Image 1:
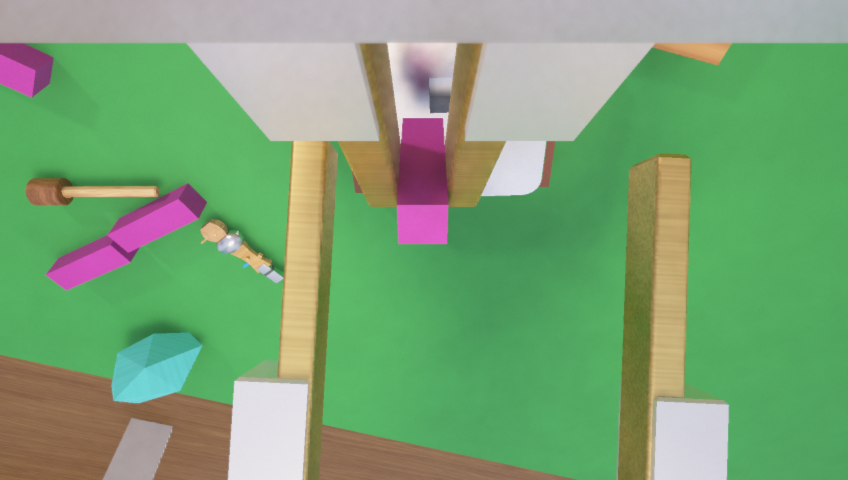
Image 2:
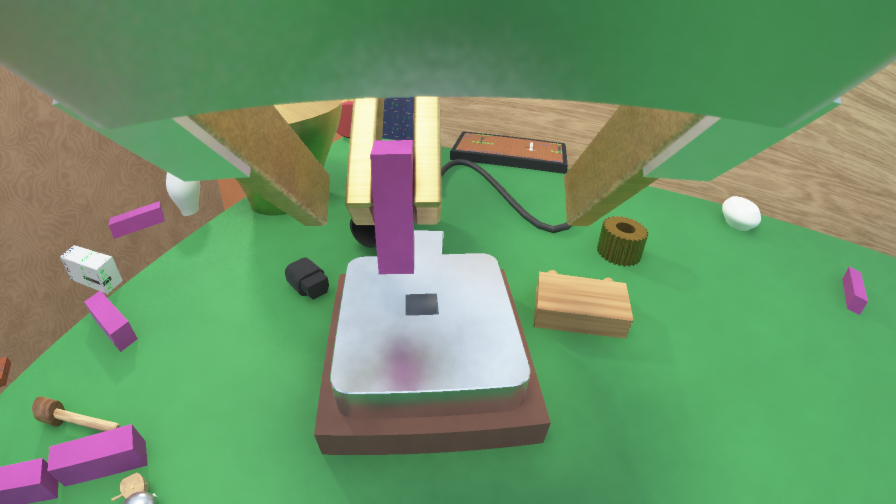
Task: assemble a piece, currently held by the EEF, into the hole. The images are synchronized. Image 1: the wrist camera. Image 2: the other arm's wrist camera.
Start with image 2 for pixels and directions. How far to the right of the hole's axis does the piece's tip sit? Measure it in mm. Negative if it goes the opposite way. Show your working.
Leading end at (397, 263), hole at (421, 304)
Gap along the axis ≈ 25.7 mm
Pushed straight in, it lands at (399, 309)
Its miss has a component of 22.1 px to the left
Scale that way ≈ 2.18 px/mm
Offset = 22.1 / 2.18 = 10.1 mm
So: -10.1

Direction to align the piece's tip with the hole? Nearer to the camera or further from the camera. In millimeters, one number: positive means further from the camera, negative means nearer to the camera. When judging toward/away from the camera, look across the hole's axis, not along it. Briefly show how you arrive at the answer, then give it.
Image 2: leading end at (397, 263), hole at (421, 304)
Image 1: leading end at (422, 136), hole at (448, 95)
Let g be the gap along the axis, d the offset away from image 2's camera, and s the offset to the right in image 2
s ≈ -10.1 mm
In image 2 it looks 17.0 mm out along the axis: 0.75 g + 0.66 d + 0.02 s = 17.0
In image 1 it looks 13.3 mm out along the axis: 0.43 g - 0.9 d + 0.05 s = 13.3
Solving: g = 25.6 mm, d = -3.1 mm
So: 3.1

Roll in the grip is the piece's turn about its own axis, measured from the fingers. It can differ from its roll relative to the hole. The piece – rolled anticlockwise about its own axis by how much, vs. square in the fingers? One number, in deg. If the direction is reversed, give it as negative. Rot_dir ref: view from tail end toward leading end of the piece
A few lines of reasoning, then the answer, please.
Across its leading end, its midline runs from (380, 263) to (414, 263)
Square in the fingers, that would run from (380, 263) to (414, 263)
So it's rolled about 0°
So: 0

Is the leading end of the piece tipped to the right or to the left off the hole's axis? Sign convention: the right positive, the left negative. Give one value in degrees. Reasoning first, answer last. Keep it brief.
Leading end at (397, 263)
50 mm back along its center line: (392, 150)
If it were straight, that would be at (392, 150)
The difference has a component of 0.0 px to the right
At about 2.78 px/mm, that's 0.0 / 2.78 = 0.0 mm
Its tail end leans asin(0.0 / 50) = 0° that way
So: 0

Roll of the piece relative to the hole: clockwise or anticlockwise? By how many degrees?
Clockwise, 2°

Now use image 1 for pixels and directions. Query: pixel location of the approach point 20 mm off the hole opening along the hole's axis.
(450, 119)

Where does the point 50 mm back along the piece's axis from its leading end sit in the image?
(422, 222)

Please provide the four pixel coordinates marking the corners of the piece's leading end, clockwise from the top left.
(402, 118), (443, 118), (442, 153), (403, 153)

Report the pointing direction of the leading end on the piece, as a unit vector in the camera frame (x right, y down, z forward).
[0.00, -0.65, 0.76]

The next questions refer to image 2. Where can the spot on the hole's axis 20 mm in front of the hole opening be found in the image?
(421, 269)

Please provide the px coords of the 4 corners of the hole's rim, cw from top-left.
(405, 294), (436, 293), (439, 314), (405, 315)

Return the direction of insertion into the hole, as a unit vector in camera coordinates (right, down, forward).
[-0.02, 0.83, 0.56]

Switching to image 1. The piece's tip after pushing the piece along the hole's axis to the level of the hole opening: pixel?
(423, 104)
